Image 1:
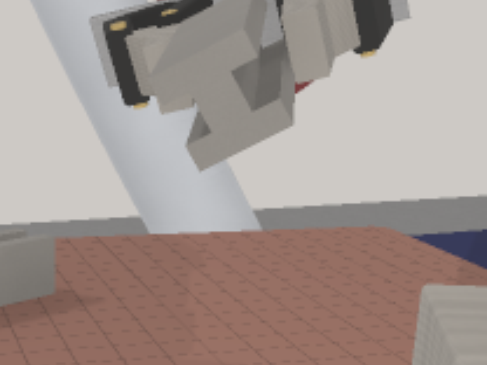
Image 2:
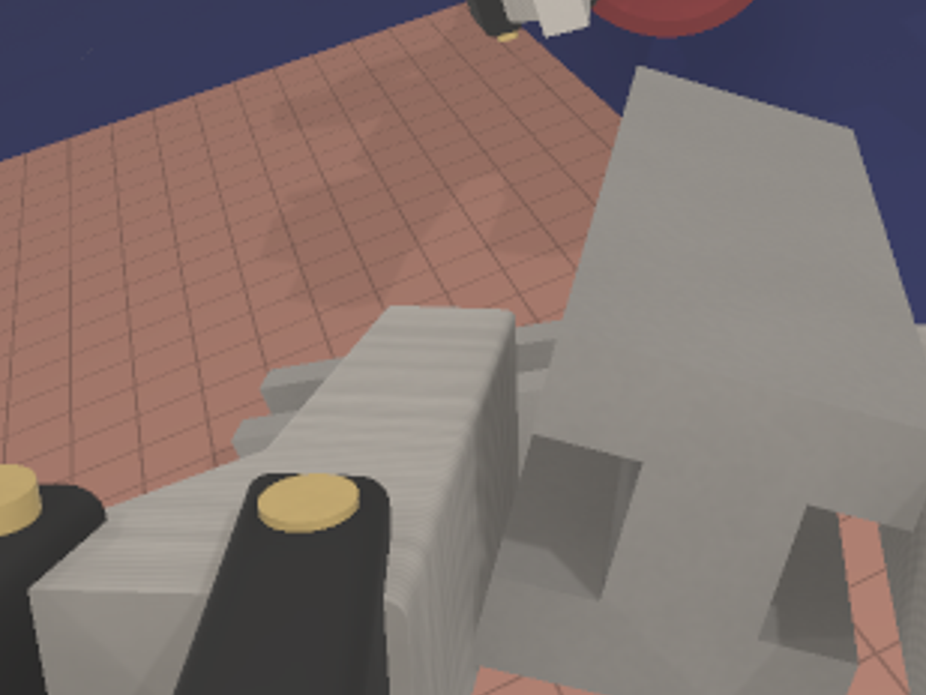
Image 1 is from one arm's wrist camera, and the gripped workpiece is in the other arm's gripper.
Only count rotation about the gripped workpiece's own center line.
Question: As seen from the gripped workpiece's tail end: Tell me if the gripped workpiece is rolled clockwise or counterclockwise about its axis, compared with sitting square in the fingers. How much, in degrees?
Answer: clockwise, 14°

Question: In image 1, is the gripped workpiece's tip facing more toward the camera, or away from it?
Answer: toward
